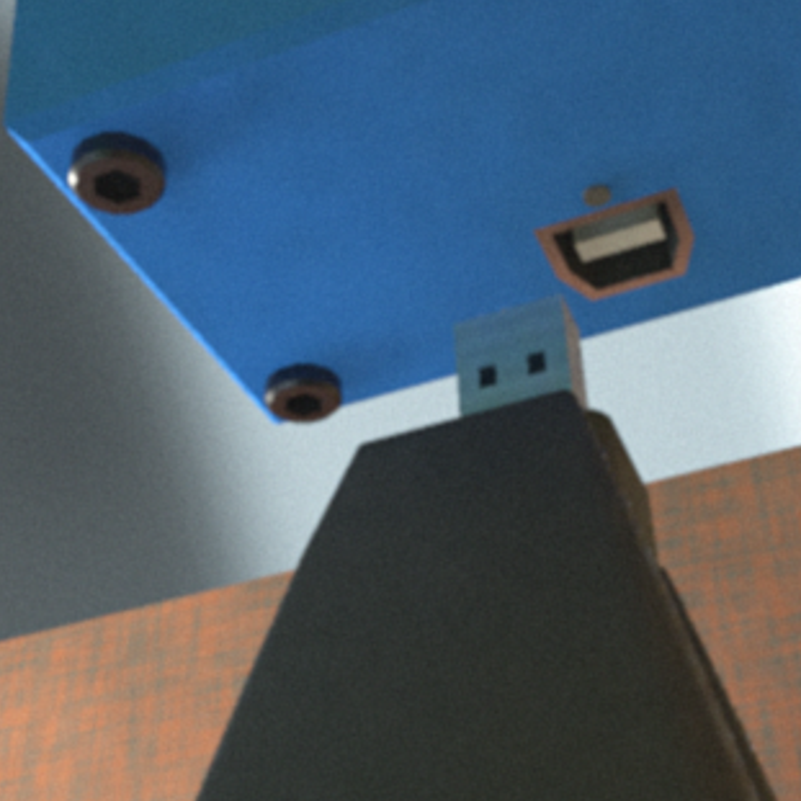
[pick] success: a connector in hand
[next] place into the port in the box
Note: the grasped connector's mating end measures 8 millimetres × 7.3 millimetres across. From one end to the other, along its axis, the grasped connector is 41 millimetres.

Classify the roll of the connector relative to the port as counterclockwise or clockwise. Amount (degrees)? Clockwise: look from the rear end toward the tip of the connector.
0°

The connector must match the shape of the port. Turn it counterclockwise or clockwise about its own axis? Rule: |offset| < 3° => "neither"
neither

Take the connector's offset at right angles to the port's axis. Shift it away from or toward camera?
Away

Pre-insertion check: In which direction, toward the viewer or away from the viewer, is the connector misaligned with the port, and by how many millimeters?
Toward the viewer, 1.7 mm

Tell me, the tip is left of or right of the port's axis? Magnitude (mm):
8.0 mm left

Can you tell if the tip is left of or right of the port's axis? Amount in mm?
8.0 mm left

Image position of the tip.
(522, 336)

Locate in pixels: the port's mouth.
(621, 249)

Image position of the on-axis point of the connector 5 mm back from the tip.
(528, 391)

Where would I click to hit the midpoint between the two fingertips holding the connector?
(528, 515)

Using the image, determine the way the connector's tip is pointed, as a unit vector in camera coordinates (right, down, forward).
[-0.04, -0.84, 0.54]

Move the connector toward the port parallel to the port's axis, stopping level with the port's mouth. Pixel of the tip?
(512, 251)
